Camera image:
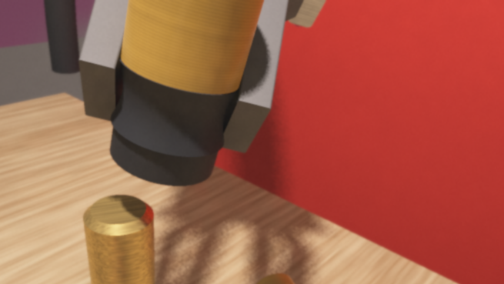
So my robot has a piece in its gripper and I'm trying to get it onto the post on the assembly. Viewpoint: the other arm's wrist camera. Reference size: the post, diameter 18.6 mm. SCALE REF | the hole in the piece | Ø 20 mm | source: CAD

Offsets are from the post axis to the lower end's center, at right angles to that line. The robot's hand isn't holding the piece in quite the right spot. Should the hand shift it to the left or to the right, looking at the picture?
It should shift it to the left.

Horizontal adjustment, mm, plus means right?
-11.8 mm

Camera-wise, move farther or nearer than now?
Nearer

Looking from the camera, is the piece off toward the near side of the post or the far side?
Far side

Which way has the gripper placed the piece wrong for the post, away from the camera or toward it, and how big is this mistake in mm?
Away from the camera, 2.7 mm.

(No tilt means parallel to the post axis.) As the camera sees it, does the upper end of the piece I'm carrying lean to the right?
Yes

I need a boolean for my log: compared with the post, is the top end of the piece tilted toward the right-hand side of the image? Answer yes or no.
yes

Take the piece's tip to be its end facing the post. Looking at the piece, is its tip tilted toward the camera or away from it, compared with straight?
away

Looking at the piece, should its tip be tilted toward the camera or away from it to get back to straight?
toward

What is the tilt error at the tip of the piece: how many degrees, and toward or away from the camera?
2° away from the camera
